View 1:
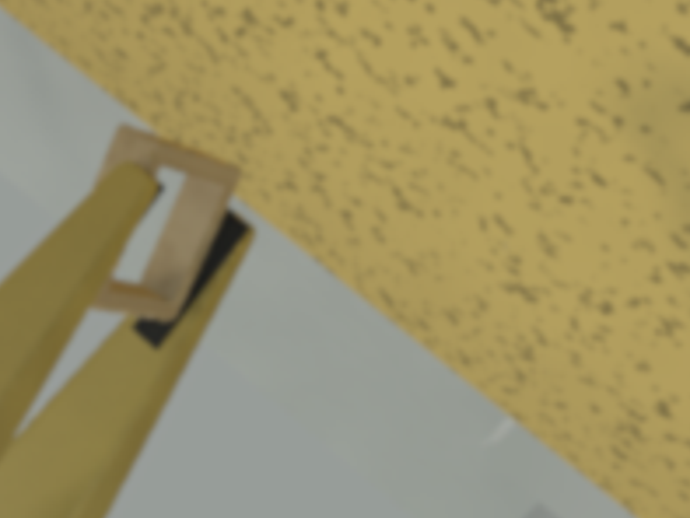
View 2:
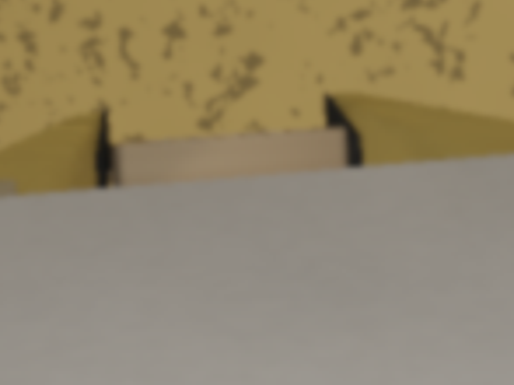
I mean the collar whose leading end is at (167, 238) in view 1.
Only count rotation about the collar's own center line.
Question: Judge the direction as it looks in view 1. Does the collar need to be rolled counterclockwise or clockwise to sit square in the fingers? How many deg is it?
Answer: Clockwise, 4°
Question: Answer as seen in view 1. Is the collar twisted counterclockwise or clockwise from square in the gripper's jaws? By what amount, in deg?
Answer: Counterclockwise, 4°
